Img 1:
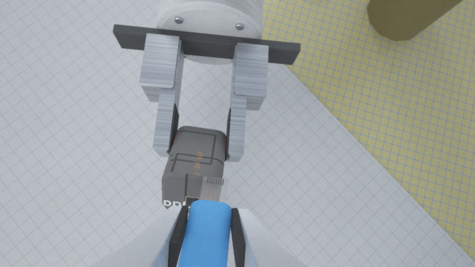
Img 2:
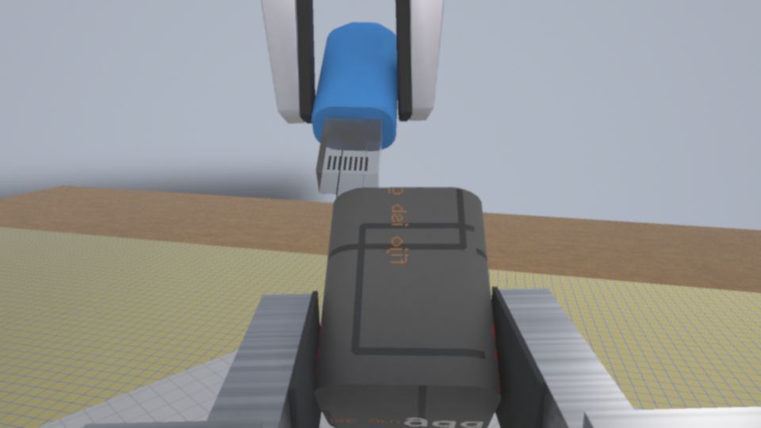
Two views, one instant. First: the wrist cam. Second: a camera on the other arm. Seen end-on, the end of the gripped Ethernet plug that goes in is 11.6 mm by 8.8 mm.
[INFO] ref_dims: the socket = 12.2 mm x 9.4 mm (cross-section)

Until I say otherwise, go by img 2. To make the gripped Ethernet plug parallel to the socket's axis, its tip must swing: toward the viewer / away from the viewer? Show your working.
Tip at (347, 184)
30 mm back along its center line: (359, 84)
If it were straight, that would be at (356, 78)
The difference has a component of 5.3 px away from the viewer
At about 3.5 px/mm, that's 5.3 / 3.5 = 1.5 mm
Its rear end leans asin(1.5 / 30) = 3° that way, so its tip points toward the viewer
So: Away
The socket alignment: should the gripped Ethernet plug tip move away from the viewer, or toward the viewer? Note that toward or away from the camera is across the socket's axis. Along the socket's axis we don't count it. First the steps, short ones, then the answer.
Img 2: tip at (347, 184), socket at (389, 236)
Img 1: tip at (215, 181), socket at (198, 202)
Let g be the gap along the axis, d the offset away from img 2's camera, and s the offset to the right in img 2
s ≈ -8.9 mm
In img 2 it looks 9.8 mm out along the axis: 0.84 g - 0.54 d - 0.03 s = 9.8
In img 1 it looks -10.6 mm out along the axis: 0.79 g + 0.6 d + 0.09 s = -10.6
Solving: g = 0.5 mm, d = -16.9 mm
So: Away
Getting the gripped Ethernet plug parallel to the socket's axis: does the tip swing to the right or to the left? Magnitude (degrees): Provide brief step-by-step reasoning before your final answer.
Tip at (347, 184)
30 mm back along its center line: (359, 84)
If it were straight, that would be at (356, 78)
The difference has a component of 2.6 px to the right
At about 4.48 px/mm, that's 2.6 / 4.48 = 0.6 mm
Its rear end leans asin(0.6 / 30) = 1° that way, so its tip points to the left
So: 1° right
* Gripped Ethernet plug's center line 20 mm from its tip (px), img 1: (209, 219)
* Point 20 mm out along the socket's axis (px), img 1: (191, 238)
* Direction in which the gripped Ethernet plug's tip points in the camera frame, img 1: [0.06, -0.66, 0.75]
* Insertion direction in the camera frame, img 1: [0.04, -0.62, 0.79]
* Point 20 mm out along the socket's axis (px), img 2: (390, 166)
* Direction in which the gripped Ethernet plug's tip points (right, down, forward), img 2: [-0.05, 0.78, -0.62]
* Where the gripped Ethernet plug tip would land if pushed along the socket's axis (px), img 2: (347, 186)
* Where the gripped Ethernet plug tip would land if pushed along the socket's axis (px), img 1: (215, 181)
